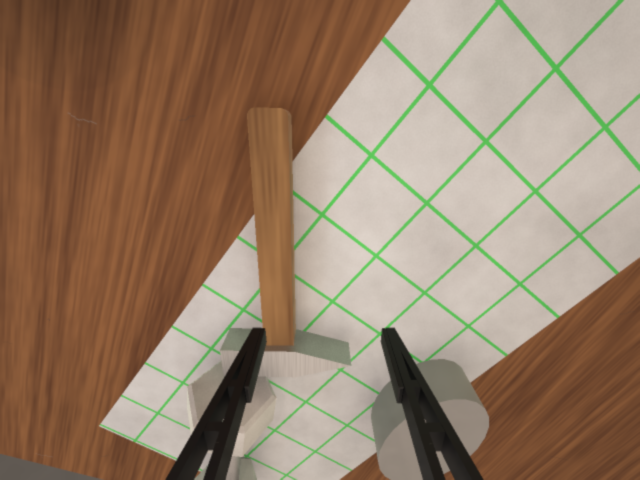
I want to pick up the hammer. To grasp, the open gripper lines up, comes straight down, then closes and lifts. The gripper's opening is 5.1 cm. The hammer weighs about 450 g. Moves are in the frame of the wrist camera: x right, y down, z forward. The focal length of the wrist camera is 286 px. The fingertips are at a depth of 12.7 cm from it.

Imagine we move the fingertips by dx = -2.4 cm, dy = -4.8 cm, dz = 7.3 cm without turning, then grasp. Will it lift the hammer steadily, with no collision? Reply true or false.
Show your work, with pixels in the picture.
Open fingertips: (251, 231) and (324, 231)
Their height above the table: 0.6 cm
Way in: clear.
The fingers overlap it by 1.3 cm from their tips.
Width at the pads: 2.3 cm
Once gripped, the pads press on it about 5° from head-on.
Weight: about 450 g
Center of mass: (276, 342), 9.2 cm horizontally from the middle of where it's gripped
That's more twist than the pads can resist.
Answer: false

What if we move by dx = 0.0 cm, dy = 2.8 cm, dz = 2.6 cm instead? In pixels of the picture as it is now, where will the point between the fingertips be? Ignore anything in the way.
(322, 371)

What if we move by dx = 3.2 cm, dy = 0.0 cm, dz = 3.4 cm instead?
(378, 314)

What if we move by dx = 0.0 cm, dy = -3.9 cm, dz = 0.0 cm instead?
(323, 246)
